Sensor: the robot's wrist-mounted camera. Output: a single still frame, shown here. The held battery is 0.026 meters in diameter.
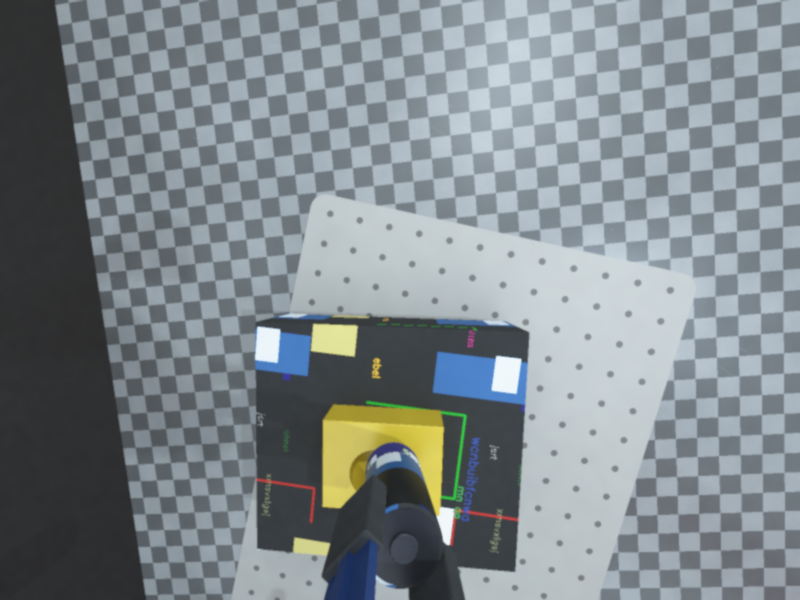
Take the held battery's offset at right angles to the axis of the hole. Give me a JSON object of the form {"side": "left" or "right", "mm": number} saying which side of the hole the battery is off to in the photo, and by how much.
{"side": "right", "mm": 8.1}
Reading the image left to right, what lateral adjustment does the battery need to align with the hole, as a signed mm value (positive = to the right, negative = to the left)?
-8.1 mm
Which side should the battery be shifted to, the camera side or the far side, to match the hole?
The far side, 10.3 mm.
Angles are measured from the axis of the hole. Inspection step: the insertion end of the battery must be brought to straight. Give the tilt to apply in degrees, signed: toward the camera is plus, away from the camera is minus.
9°
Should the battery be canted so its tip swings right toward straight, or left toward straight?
Right
